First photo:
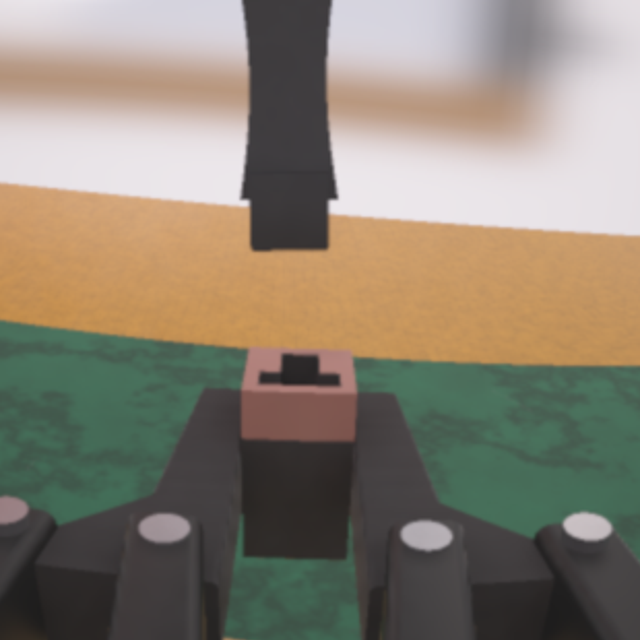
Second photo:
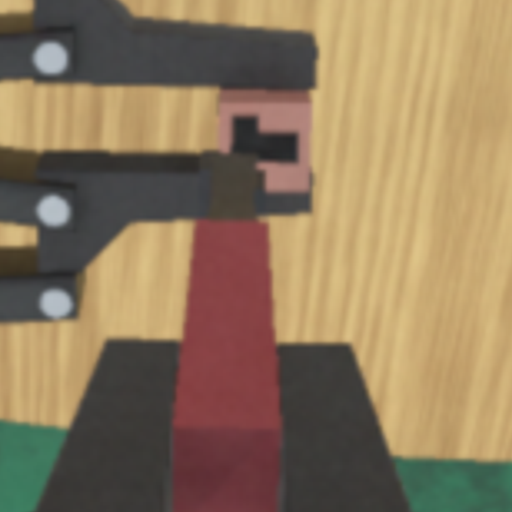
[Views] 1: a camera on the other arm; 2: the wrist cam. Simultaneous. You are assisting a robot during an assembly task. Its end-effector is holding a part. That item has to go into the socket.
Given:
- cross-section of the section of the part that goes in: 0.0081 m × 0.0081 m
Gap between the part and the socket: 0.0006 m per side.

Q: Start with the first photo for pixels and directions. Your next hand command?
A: Swing the part's back end 2 deg right, pivoting on its tip. Shift the part 1.4 mm right and 4.6 mm to the far side. Then guide it straight in.
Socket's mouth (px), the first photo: (299, 369)
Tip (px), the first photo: (290, 241)
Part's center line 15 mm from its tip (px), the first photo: (288, 103)
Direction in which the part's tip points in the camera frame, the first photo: [0.01, 0.99, 0.15]
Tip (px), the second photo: (232, 180)
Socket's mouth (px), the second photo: (264, 147)
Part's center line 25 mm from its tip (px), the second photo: (231, 251)
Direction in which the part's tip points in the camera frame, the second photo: [0.02, -0.13, 0.99]
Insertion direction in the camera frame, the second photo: [0.00, -0.17, 0.99]
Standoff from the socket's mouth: 17.2 mm
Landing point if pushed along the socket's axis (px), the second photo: (231, 137)
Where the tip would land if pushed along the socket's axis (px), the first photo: (287, 385)
